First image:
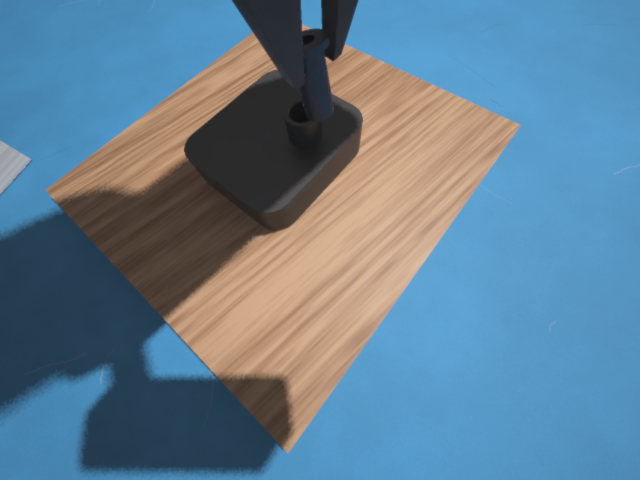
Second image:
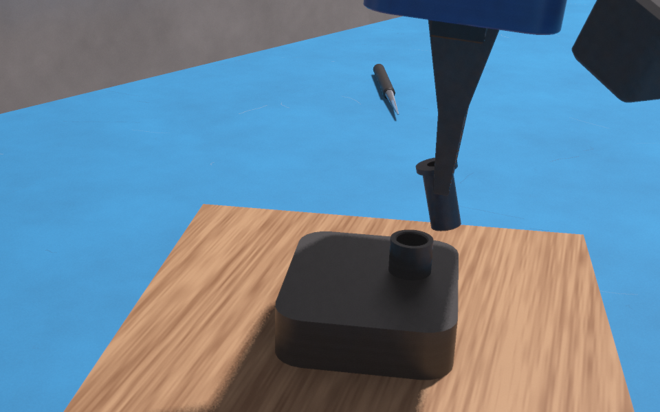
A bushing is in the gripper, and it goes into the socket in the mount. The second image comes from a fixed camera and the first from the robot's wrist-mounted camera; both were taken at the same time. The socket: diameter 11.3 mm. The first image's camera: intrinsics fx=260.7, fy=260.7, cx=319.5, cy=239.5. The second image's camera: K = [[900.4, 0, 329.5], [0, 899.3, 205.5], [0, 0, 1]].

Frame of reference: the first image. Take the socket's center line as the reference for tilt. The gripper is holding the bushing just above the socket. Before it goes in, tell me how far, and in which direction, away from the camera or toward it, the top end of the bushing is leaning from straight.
11 degrees, away from the camera
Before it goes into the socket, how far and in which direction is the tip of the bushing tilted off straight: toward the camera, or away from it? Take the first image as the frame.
11° toward the camera
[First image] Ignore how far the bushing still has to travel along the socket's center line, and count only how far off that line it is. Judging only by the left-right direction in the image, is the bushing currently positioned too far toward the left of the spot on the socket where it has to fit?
No
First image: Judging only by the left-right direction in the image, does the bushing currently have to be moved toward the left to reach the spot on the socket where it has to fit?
Yes
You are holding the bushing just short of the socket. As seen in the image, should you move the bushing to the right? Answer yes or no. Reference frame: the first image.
No
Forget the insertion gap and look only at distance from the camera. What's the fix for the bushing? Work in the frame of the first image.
Move it away from the camera.
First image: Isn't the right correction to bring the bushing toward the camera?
No
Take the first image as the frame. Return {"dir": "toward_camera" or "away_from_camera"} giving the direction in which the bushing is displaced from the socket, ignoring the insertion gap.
{"dir": "toward_camera"}
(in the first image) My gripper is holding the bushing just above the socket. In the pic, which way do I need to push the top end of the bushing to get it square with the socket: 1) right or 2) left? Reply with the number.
1
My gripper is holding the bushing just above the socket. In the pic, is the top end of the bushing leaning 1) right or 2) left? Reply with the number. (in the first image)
2
